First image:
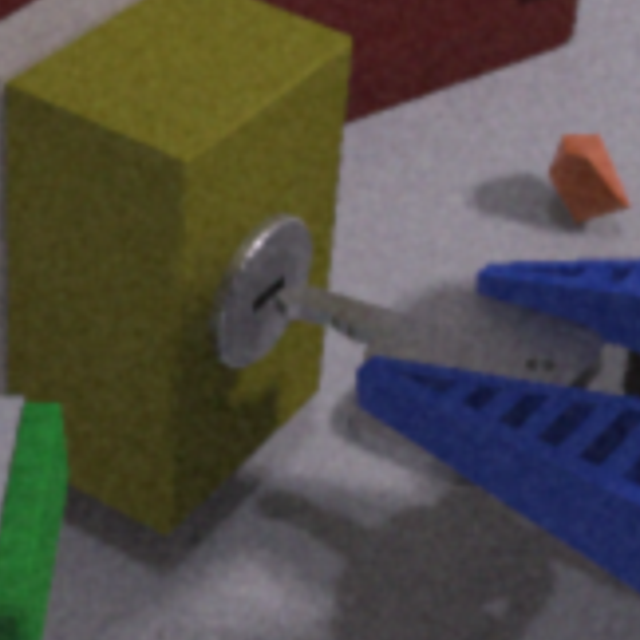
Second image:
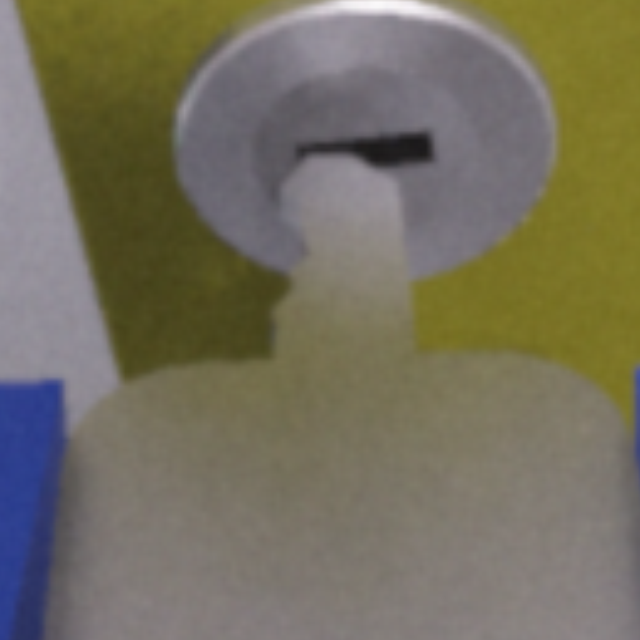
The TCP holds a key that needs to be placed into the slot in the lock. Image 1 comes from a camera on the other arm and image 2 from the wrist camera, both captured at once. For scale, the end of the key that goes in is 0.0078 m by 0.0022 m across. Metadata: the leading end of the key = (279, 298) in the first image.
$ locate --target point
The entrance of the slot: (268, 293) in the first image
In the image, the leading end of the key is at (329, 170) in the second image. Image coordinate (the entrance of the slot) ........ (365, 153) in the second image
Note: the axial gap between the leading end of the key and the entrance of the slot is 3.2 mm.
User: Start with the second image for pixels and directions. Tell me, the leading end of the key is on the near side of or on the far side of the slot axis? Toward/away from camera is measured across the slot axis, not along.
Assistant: Near side
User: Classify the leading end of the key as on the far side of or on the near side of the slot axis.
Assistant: Near side
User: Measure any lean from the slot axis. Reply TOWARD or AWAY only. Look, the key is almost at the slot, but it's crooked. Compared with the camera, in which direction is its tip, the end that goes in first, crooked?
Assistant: AWAY
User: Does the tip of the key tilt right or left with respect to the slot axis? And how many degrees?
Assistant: 1.4° left
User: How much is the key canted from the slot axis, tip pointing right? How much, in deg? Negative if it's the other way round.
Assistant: -1.4
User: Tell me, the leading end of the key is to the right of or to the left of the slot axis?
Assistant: Left
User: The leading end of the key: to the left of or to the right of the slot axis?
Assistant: Left
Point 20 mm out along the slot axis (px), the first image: (385, 348)
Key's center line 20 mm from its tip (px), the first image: (402, 335)
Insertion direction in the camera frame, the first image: [-0.84, -0.34, 0.42]
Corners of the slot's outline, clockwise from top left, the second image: (295, 145), (430, 129), (435, 162), (301, 177)
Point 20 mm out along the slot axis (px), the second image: (376, 410)
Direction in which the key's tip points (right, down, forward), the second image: [-0.04, -0.44, 0.90]
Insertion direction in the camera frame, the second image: [-0.02, -0.56, 0.83]
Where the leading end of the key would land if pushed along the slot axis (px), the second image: (328, 134)
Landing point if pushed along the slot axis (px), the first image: (261, 290)
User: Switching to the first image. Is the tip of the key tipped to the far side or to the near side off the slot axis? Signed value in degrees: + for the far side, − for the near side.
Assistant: 3.7
